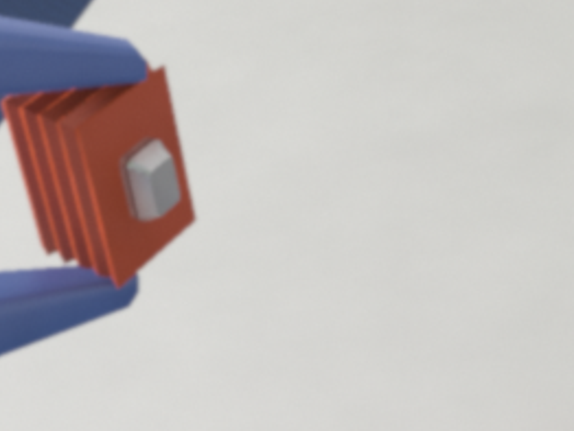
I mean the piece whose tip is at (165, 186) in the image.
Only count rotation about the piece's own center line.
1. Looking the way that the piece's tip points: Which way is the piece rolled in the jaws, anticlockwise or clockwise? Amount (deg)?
18 degrees clockwise
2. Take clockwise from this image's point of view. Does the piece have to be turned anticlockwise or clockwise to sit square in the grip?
Clockwise
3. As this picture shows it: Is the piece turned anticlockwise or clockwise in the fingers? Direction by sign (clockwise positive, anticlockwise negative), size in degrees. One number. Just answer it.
-18
